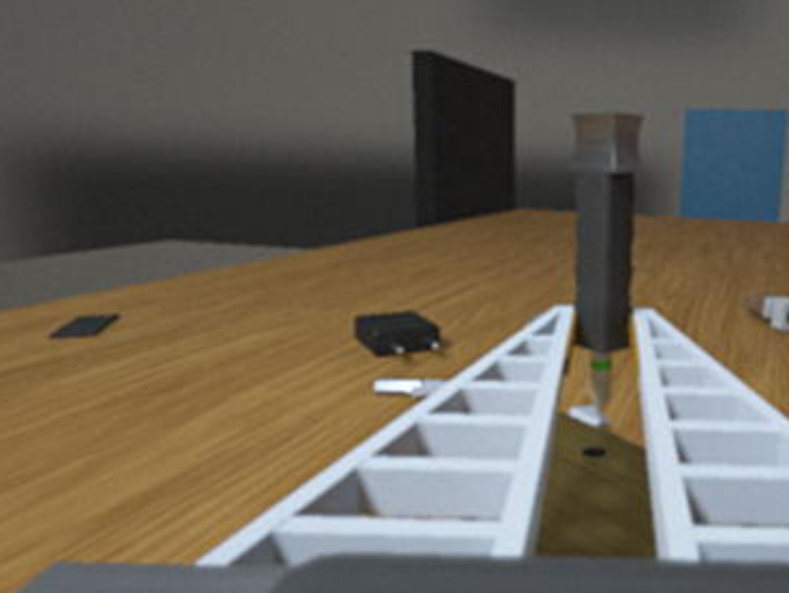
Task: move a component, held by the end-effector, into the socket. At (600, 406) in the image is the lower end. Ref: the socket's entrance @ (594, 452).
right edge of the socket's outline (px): (605, 452)
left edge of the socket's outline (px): (582, 452)
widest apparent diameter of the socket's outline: 22 px
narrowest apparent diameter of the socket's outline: 9 px
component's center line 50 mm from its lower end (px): (604, 216)
